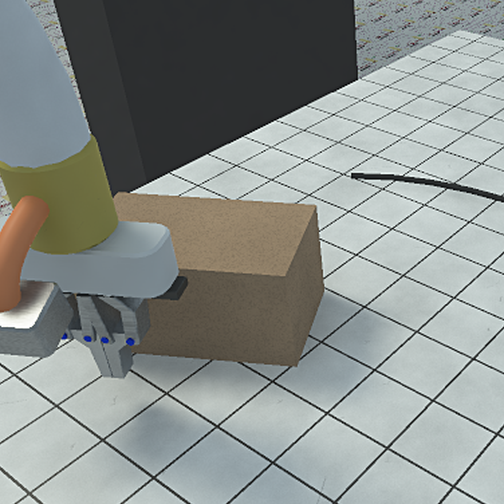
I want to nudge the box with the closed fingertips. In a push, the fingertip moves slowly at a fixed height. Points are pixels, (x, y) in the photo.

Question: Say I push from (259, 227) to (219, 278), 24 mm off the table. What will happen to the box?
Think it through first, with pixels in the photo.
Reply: In the photo, it goes mostly down.
The center of mass is at (204, 276). Projected to the push's height, it's at (207, 292).
The push's line passes through the center of mass.
Pushing down, through the center of mass, slides it with almost no turn.
Answer: It slides along with almost no turn.
